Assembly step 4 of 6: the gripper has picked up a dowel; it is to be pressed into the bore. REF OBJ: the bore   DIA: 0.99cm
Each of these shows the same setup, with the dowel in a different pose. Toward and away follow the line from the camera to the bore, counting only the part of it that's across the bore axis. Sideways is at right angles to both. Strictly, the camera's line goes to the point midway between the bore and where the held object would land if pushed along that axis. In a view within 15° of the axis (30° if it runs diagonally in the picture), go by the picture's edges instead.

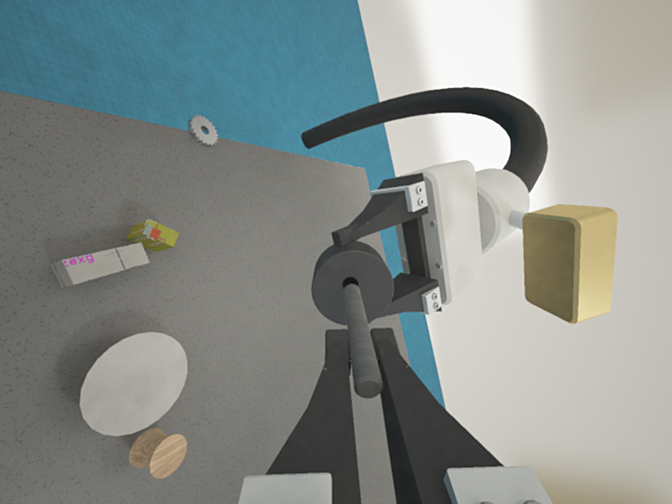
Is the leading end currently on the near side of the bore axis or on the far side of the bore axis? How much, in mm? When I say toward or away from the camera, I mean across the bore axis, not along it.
0.0 mm
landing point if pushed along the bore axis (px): [350, 284]
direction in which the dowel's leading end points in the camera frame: [-0.02, -0.29, 0.96]

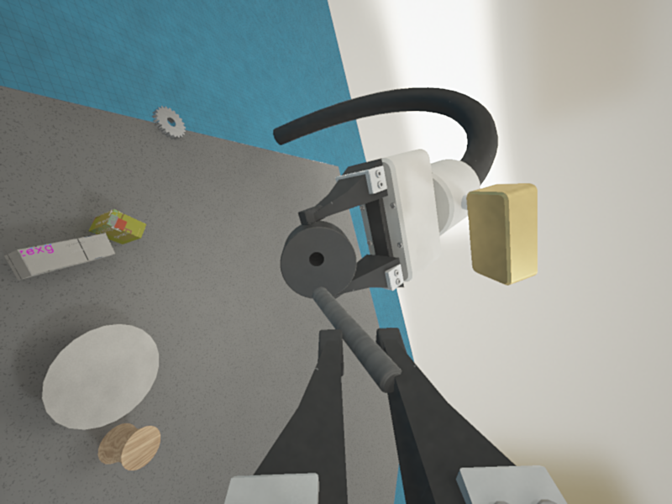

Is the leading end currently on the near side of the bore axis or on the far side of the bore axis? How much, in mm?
11.0 mm to the far side
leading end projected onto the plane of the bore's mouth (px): [317, 275]
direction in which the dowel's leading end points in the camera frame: [-0.40, -0.26, 0.88]

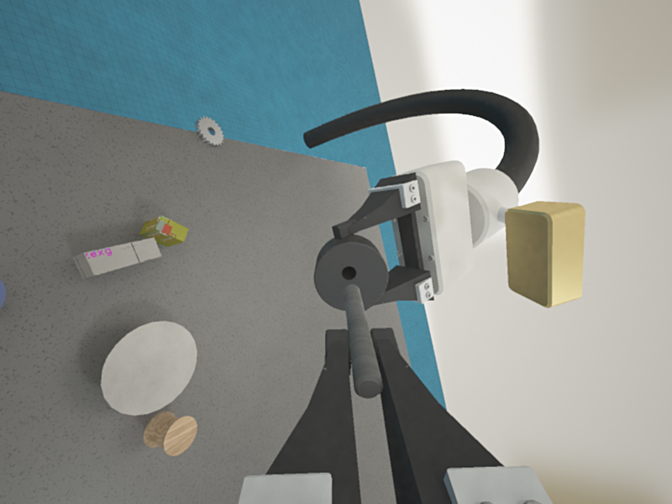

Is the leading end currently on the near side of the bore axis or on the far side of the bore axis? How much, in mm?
0.1 mm to the far side
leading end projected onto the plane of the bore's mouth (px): [348, 273]
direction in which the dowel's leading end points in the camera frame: [-0.02, -0.29, 0.96]

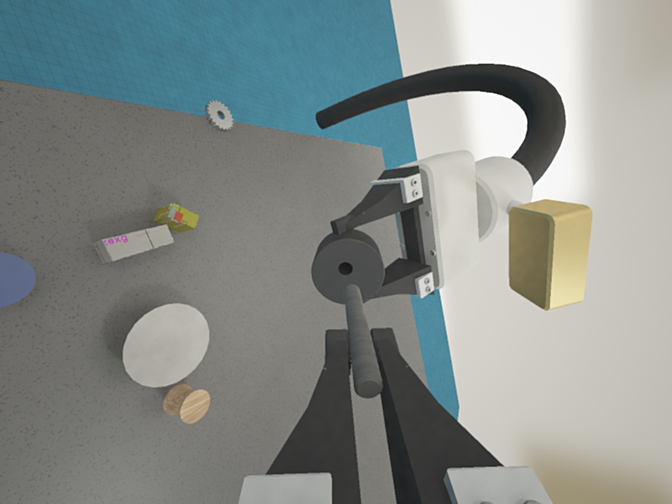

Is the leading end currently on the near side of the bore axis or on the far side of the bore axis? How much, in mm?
0.3 mm to the near side
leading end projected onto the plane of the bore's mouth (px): [351, 268]
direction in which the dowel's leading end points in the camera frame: [-0.02, -0.29, 0.96]

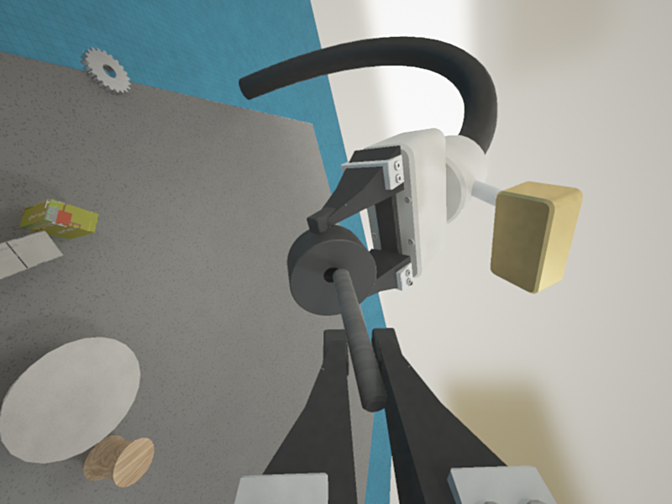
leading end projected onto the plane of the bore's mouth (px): [339, 272]
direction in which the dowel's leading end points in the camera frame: [-0.15, -0.54, 0.83]

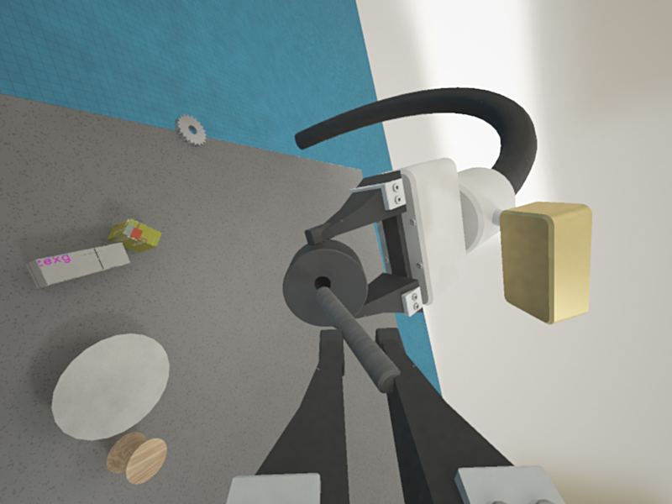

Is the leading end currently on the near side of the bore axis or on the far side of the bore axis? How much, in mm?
2.7 mm to the far side
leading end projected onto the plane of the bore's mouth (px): [322, 288]
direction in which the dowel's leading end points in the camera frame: [-0.36, -0.26, 0.89]

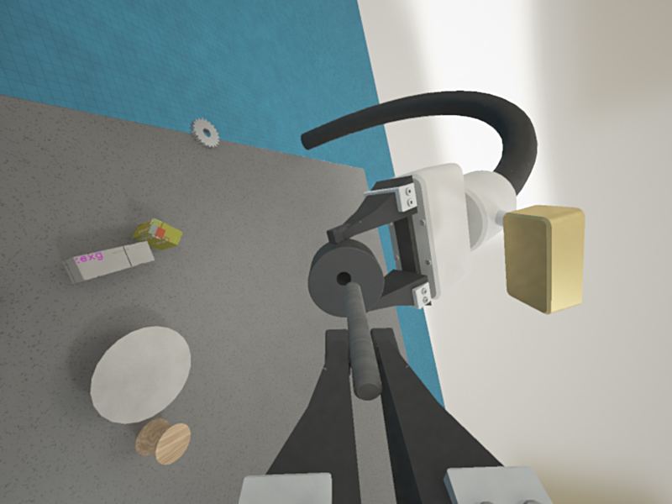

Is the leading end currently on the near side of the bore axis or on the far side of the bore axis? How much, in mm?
2.5 mm to the near side
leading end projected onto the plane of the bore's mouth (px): [349, 274]
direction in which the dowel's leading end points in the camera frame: [-0.01, -0.33, 0.94]

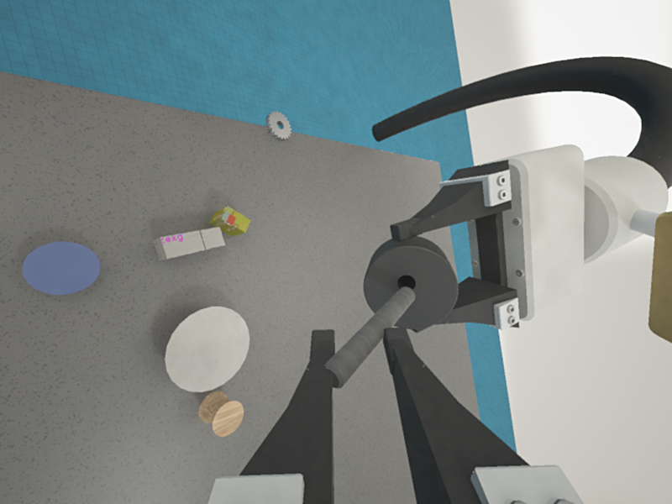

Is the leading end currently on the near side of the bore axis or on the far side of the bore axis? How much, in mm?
4.8 mm to the far side
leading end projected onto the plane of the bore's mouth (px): [407, 291]
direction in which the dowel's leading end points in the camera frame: [0.58, -0.28, 0.76]
